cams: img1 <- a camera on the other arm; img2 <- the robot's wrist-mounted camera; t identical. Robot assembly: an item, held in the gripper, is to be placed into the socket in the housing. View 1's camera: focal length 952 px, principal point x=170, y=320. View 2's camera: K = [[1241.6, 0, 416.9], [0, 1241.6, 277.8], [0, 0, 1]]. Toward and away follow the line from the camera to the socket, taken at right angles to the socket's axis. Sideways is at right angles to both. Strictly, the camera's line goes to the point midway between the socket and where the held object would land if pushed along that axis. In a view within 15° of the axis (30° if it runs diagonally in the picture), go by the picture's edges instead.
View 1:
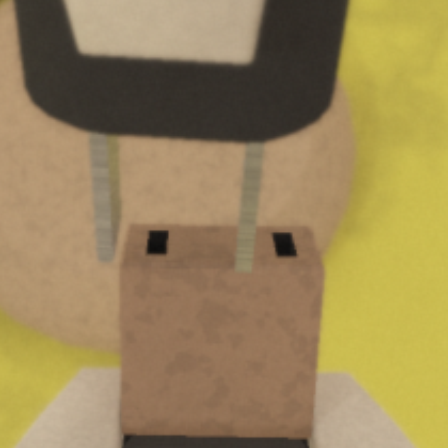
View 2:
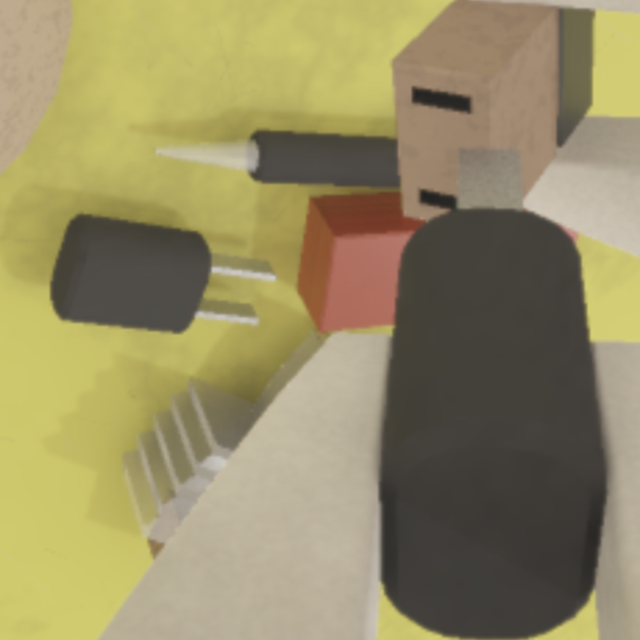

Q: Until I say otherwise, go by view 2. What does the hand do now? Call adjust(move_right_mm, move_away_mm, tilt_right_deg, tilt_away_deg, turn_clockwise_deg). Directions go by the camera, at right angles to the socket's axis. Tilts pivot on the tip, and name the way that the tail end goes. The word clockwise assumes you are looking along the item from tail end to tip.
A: adjust(-7.1, -0.4, -19, 14, -4)

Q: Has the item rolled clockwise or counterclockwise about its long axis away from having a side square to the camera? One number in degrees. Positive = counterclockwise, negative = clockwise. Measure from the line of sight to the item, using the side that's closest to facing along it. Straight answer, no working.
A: -2.7
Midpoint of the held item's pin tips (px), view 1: x=176, y=246
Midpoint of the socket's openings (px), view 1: x=220, y=243
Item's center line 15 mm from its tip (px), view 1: x=179, y=115
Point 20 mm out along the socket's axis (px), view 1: x=227, y=37
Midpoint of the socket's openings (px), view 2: x=444, y=152
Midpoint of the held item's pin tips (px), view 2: x=487, y=204
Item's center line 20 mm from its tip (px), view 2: x=488, y=319
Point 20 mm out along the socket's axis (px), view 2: x=357, y=253
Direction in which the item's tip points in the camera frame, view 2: [0.04, -0.59, 0.81]
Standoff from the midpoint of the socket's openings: 1.8 mm
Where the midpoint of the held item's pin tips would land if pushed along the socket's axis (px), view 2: x=493, y=196
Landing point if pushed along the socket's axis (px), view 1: x=176, y=264
